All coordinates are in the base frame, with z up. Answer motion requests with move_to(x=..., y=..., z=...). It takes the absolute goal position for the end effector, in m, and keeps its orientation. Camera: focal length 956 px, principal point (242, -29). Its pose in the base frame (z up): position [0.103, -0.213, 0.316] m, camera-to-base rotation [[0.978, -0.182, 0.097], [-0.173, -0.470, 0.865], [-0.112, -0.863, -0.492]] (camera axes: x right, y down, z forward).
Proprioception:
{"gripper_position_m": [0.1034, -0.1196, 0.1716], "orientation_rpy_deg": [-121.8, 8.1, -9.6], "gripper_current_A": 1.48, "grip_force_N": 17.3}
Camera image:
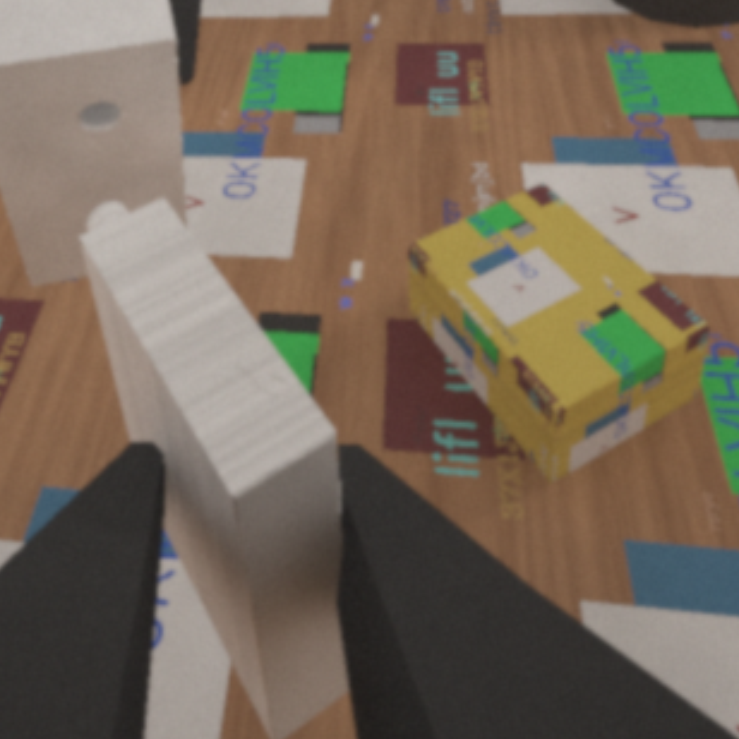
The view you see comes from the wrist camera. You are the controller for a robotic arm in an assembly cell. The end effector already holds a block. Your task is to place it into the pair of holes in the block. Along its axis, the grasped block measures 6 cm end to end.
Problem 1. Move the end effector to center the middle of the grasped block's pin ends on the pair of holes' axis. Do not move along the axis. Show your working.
Now at [0.1034, -0.1196, 0.1716]
Move by [-0.0005, 0.0024, -0.0077]
x: 0.1034 - 0.0005 = 0.1029
y: -0.1196 + 0.0024 = -0.1172
z: 0.1716 - 0.0077 = 0.1639
So: move_to(x=0.1029, y=-0.1172, z=0.1639)
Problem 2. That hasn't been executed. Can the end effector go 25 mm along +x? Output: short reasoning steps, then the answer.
Now at [0.1034, -0.1196, 0.1716]
Move by [0.0250, 0.0000, 0.0000]
x: 0.1034 + 0.0250 = 0.1284
y: -0.1196 + 0.0000 = -0.1196
z: 0.1716 + 0.0000 = 0.1716
So: move_to(x=0.1284, y=-0.1196, z=0.1716)
